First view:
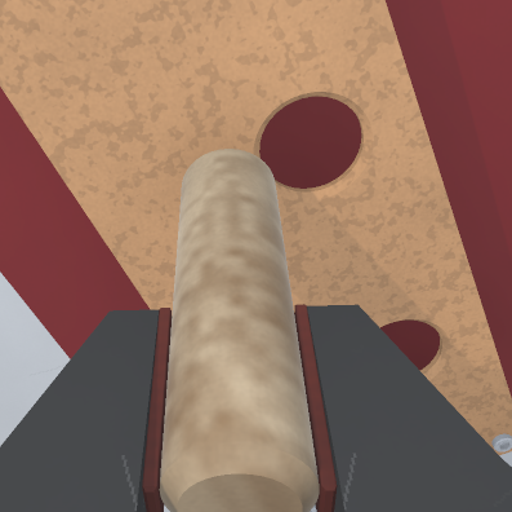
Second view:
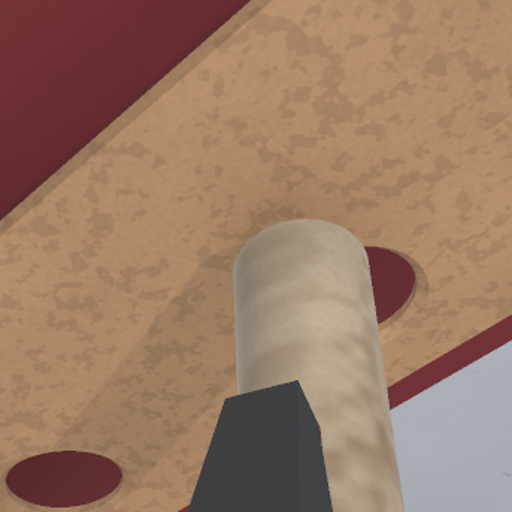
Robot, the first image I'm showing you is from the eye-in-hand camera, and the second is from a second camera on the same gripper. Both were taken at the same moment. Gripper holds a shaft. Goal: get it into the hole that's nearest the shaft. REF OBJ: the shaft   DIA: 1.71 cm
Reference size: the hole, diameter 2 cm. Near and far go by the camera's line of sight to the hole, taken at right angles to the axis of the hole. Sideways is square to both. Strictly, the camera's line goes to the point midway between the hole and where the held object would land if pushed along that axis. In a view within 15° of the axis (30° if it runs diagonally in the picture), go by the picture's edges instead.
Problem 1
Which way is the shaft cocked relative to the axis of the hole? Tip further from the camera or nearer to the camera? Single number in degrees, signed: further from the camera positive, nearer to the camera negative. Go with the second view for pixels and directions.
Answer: 5
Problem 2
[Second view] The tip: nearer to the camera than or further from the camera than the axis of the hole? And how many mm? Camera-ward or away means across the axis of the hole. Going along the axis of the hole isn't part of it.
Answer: nearer, 16 mm
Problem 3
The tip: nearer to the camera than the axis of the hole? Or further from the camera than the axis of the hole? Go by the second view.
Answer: nearer
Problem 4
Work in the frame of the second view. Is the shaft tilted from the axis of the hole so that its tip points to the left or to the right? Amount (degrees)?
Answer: right, 5 deg
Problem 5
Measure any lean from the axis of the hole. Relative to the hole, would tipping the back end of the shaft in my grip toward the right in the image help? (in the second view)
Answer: Yes
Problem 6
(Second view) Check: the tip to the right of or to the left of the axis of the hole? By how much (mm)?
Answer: left, 5 mm
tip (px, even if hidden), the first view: (228, 183)
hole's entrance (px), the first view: (313, 149)
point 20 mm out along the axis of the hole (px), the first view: (340, 202)
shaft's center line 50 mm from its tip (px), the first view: (235, 408)
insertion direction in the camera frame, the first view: [-0.05, -0.50, 0.86]
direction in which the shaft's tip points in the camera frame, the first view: [0.03, -0.57, 0.82]
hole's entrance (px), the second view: (348, 304)
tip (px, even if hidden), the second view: (299, 261)
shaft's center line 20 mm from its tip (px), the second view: (310, 378)
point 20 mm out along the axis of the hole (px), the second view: (376, 418)
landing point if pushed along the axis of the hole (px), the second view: (293, 233)
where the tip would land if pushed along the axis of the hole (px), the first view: (225, 171)
